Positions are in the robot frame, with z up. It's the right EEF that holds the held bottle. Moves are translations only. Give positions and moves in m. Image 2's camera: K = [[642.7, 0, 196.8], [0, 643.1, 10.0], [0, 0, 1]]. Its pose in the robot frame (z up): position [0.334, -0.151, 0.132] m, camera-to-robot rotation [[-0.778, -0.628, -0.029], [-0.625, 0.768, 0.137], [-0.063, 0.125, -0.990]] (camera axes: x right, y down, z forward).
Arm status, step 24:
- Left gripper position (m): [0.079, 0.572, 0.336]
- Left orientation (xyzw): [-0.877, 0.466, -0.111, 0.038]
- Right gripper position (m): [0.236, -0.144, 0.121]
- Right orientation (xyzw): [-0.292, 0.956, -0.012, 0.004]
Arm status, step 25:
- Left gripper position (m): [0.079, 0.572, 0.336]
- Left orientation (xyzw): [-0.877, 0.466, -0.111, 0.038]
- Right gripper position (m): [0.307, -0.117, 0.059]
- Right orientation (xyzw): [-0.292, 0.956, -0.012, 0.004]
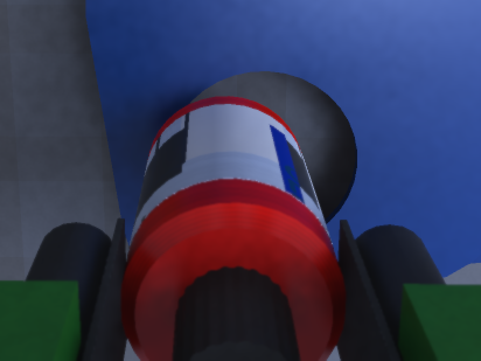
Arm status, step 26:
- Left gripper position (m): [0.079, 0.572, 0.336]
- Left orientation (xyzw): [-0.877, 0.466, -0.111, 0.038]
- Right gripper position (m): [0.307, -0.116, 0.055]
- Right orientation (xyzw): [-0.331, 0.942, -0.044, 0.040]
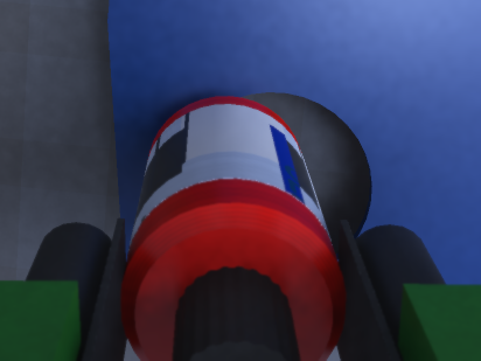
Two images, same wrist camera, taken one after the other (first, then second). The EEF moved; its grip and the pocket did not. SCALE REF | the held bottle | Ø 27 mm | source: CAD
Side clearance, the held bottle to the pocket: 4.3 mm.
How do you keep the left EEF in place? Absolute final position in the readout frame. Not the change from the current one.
[0.079, 0.572, 0.336]
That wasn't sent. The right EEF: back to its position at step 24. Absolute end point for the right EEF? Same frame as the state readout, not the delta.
[0.236, -0.144, 0.121]
